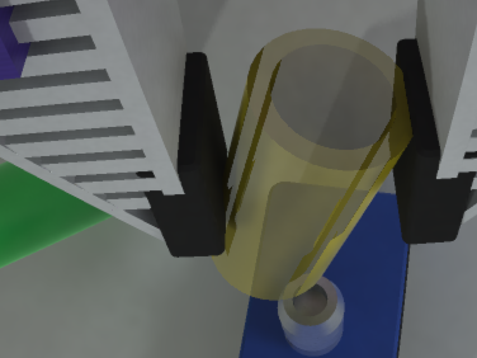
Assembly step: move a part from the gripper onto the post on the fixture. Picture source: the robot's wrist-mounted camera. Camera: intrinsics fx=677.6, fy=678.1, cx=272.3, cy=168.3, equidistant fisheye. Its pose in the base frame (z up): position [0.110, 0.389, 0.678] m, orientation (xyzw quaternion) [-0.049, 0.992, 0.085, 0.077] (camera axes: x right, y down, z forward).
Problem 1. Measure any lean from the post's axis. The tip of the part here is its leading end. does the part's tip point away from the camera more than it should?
no
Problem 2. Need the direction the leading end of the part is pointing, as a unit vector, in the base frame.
[0.25, 0.66, -0.71]
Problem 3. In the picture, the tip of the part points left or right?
left
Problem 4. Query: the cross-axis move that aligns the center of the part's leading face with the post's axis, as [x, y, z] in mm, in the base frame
[-5.3, 0.2, 0.1]
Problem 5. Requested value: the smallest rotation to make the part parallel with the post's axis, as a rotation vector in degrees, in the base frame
[-8, 12, 8]
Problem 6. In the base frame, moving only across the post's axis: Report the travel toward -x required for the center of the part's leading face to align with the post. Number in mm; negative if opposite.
5.3
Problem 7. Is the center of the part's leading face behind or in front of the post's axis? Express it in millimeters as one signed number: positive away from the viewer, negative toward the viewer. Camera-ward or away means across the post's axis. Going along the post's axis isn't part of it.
2.0
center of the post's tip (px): (310, 299)
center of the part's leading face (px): (269, 243)
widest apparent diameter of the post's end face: 55 px
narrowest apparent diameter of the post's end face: 52 px
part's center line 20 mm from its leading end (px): (298, 176)
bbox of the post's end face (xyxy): [282, 273, 337, 325]
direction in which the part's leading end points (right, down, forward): [-0.19, 0.51, 0.84]
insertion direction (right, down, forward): [0.08, 0.44, 0.90]
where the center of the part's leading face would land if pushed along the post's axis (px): (282, 294)
